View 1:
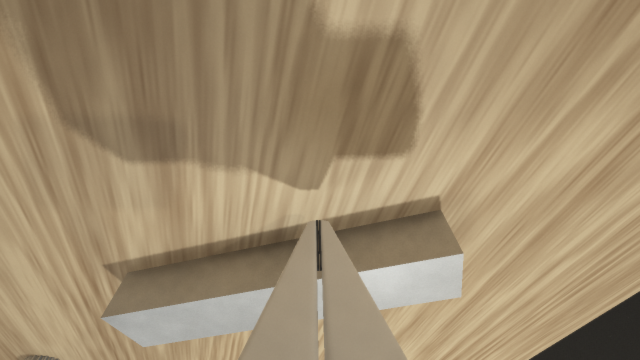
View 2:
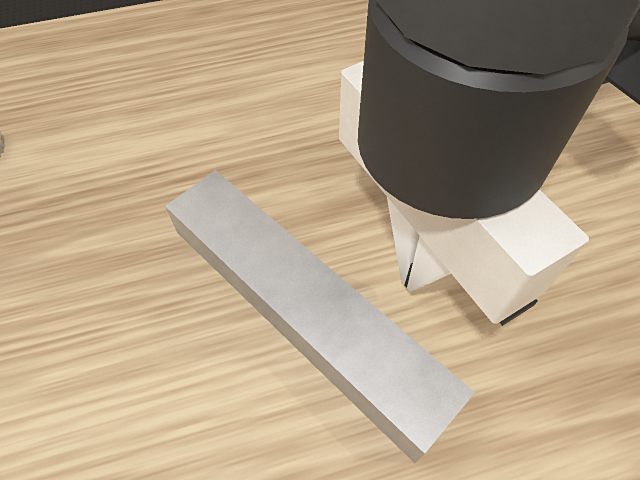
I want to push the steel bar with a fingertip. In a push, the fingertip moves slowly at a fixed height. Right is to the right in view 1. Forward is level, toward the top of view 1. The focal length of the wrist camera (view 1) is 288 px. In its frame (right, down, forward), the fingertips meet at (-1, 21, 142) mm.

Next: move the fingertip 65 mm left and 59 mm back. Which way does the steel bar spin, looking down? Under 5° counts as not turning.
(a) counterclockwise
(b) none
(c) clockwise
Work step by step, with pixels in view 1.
The push goes from (318, 222) to (213, 291).
In view 1, it goes mostly left.
The center of mass is at (280, 283). Projected to the push's height, it's at (279, 289).
The push's line passes above the center of mass.
Pushing left, above the center of mass, turns it counterclockwise.
Answer: a
